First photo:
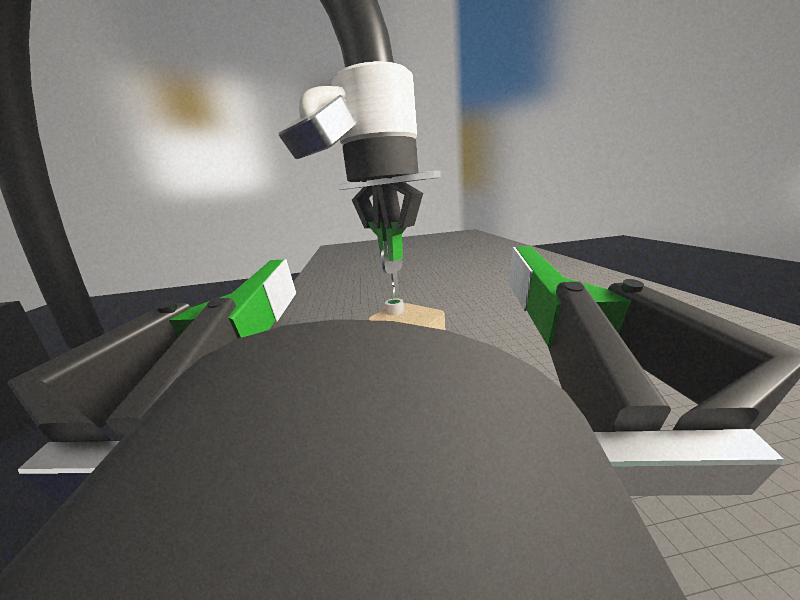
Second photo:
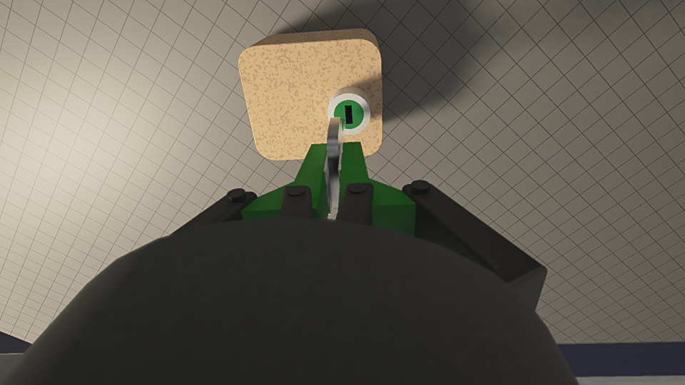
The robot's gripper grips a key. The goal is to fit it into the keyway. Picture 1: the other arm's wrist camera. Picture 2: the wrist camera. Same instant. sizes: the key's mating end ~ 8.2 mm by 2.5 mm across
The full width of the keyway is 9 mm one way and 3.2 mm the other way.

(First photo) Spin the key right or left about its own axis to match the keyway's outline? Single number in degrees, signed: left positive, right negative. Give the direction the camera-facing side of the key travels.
0
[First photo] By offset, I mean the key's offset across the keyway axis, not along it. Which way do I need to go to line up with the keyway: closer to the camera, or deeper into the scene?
Deeper into the scene.
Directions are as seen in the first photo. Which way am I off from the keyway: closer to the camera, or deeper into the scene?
Closer to the camera.
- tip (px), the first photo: (396, 296)
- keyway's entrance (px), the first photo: (394, 301)
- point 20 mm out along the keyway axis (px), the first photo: (392, 284)
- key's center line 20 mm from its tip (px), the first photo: (394, 278)
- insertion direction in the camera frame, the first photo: [0.08, 0.94, 0.32]
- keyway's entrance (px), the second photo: (348, 114)
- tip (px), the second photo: (341, 122)
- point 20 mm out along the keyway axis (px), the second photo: (347, 130)
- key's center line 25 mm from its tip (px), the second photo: (339, 144)
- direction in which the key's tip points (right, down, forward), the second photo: [0.03, -0.51, 0.86]
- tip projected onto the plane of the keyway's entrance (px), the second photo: (342, 117)
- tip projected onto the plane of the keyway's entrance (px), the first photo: (396, 301)
